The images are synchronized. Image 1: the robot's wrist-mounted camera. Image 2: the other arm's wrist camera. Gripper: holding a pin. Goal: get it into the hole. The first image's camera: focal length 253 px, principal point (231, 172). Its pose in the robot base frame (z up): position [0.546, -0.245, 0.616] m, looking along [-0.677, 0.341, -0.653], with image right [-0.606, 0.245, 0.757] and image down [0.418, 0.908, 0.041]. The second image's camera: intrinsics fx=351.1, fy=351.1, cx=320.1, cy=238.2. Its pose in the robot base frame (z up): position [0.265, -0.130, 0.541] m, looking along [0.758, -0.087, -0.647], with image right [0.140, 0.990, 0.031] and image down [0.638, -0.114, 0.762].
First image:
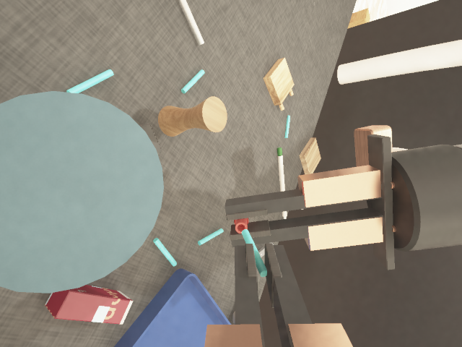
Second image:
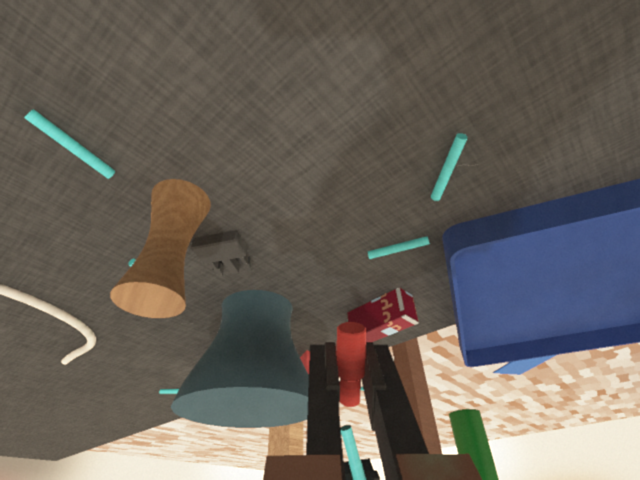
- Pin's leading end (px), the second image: (345, 427)
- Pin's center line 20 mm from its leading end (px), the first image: (253, 251)
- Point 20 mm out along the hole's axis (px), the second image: (348, 440)
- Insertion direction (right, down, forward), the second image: [0.00, -0.98, -0.20]

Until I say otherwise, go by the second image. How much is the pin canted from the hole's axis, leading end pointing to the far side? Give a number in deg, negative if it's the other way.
13

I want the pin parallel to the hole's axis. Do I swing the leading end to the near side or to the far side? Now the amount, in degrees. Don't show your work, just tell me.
13 deg to the near side

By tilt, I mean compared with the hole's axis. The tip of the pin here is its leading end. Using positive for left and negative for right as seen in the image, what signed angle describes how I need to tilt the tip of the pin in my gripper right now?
-17°
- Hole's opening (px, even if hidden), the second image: (349, 400)
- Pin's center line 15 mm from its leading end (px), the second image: (354, 461)

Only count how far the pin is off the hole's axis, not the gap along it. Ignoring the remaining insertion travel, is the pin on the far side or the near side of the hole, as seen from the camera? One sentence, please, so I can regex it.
It is on the near side.

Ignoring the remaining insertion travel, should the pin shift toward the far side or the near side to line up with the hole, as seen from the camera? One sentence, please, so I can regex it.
It should shift toward the far side.
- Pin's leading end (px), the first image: (244, 232)
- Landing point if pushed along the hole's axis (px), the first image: (244, 225)
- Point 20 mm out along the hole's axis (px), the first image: (241, 240)
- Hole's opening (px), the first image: (241, 228)
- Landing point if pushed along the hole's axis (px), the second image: (346, 404)
